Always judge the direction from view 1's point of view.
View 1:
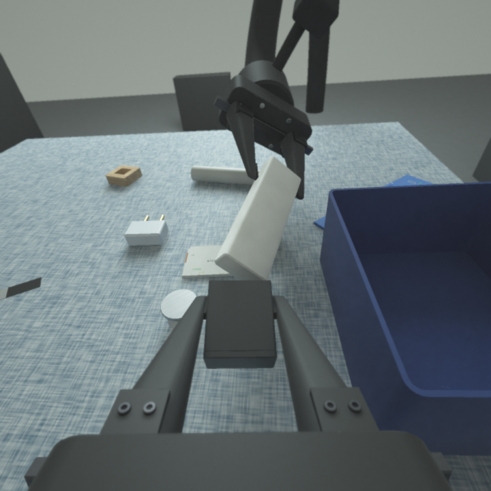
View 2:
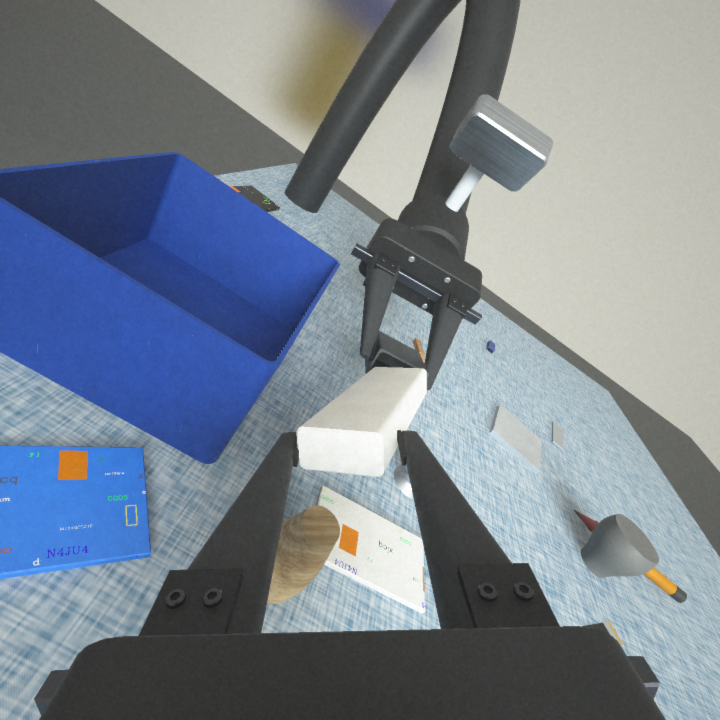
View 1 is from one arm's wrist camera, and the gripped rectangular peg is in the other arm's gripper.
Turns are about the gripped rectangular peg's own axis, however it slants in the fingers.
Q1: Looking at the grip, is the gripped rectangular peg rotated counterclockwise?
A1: No

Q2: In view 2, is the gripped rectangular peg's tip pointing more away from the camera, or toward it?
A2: Away
